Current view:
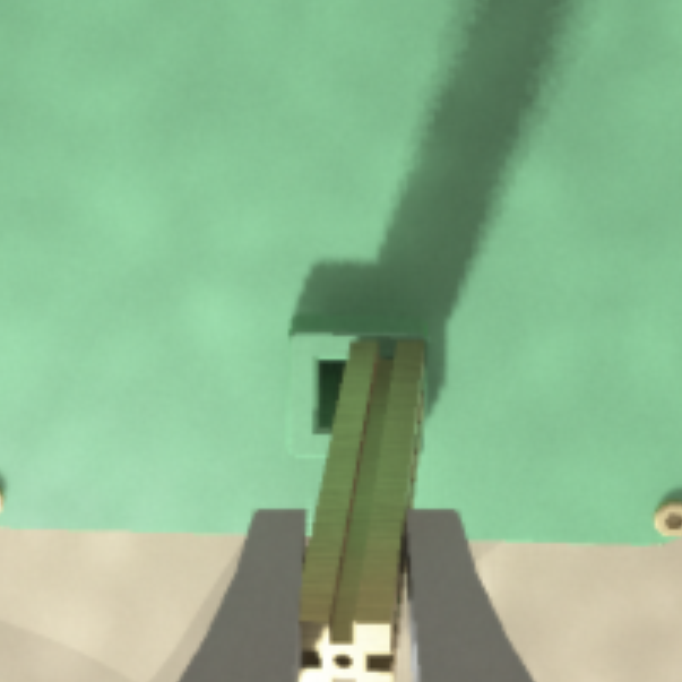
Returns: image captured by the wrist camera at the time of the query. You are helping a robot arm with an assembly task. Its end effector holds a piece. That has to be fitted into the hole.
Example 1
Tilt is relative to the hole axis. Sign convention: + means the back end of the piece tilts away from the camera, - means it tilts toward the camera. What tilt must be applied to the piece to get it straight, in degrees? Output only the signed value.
-5
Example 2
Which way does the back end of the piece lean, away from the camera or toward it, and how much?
Away from the camera, 5 degrees.
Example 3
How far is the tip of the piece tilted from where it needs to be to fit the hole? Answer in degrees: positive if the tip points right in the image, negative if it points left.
+6°
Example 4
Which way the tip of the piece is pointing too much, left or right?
It points too much to the right.
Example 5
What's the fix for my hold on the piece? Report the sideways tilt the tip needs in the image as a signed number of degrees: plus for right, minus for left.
-6°
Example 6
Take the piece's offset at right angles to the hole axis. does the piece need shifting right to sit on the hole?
no
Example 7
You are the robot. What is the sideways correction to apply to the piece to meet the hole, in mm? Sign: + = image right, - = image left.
-4.4 mm
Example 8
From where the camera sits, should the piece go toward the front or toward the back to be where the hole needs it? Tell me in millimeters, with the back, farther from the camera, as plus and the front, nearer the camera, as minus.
+4.2 mm
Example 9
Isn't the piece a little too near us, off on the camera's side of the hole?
Yes
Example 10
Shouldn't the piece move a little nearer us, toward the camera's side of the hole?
No
